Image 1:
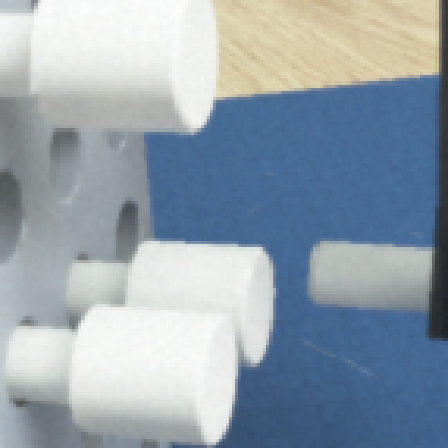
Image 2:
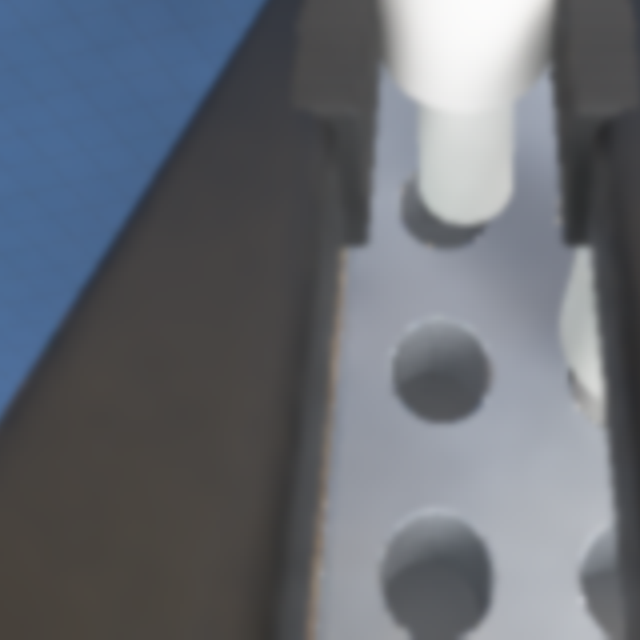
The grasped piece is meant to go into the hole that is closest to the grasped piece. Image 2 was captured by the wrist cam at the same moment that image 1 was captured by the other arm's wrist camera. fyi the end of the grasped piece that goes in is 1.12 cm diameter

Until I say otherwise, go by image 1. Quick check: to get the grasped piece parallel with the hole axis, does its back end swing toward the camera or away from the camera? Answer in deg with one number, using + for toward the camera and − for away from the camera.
+7

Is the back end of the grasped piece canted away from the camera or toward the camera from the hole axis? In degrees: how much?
Away, 7 degrees

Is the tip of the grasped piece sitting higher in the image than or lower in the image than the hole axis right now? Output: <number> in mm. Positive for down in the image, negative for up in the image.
+4.3

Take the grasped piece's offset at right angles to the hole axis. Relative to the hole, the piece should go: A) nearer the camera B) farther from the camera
A

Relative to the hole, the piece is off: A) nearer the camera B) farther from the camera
B

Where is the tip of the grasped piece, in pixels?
(311, 272)

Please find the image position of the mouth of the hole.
(129, 237)

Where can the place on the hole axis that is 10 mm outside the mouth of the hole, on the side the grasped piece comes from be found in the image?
(181, 240)

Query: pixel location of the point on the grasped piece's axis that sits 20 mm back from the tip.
(425, 281)

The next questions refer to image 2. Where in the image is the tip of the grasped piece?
(466, 189)

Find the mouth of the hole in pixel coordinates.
(441, 369)

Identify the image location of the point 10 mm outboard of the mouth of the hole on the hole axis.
(448, 330)

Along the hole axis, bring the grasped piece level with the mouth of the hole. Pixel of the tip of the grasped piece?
(441, 333)

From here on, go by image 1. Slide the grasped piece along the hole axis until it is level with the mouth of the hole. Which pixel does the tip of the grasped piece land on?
(131, 260)
